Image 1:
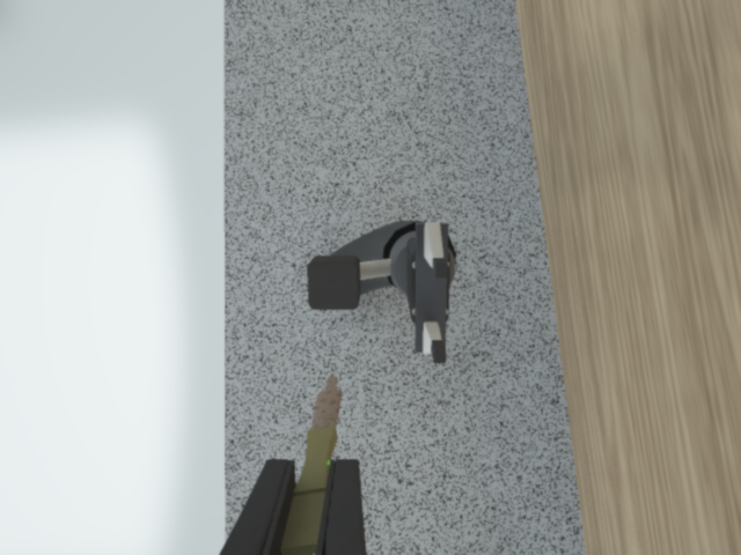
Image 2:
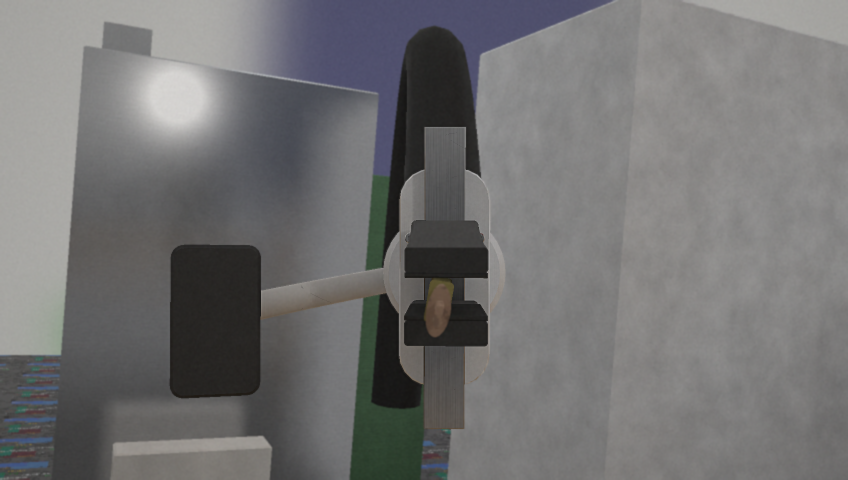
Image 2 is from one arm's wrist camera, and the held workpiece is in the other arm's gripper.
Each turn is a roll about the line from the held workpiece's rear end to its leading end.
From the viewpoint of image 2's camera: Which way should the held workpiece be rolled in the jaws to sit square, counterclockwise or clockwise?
counterclockwise
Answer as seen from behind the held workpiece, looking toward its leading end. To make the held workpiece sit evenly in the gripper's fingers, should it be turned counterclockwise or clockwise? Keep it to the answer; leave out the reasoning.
clockwise
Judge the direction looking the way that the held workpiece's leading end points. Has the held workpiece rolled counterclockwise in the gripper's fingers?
yes
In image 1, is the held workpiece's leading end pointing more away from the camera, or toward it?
away
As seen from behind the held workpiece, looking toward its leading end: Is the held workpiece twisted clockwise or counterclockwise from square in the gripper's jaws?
counterclockwise
